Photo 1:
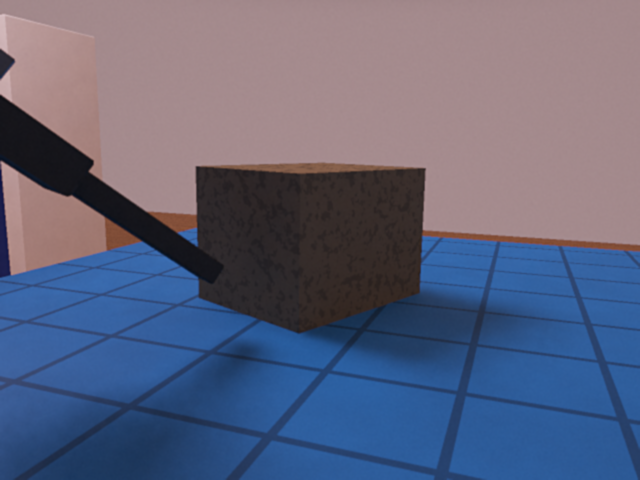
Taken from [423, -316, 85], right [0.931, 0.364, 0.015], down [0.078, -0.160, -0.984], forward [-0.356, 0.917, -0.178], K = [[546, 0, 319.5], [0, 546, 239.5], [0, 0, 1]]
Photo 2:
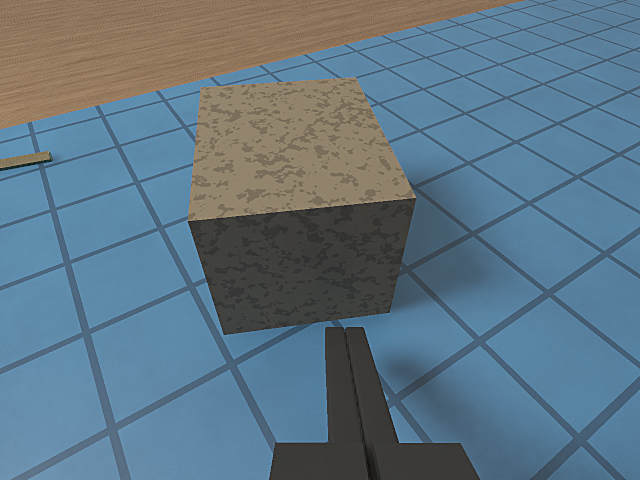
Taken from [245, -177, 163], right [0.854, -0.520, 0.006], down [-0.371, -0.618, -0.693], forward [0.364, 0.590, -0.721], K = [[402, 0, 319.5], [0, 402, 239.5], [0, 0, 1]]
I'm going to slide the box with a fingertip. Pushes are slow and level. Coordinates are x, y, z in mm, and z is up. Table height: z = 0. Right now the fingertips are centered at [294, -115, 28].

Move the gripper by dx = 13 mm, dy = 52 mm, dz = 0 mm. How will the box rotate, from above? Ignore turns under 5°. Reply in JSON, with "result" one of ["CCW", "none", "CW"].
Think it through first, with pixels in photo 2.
The push goes from [344, 338] to [305, 241].
In photo 2, it goes mostly up.
The center of mass is at [293, 198]. Projected to the push's height, it's at [294, 210].
The push's line passes through the center of mass.
Pushing up, through the center of mass, slides it with almost no turn.
Answer: {"result": "none"}
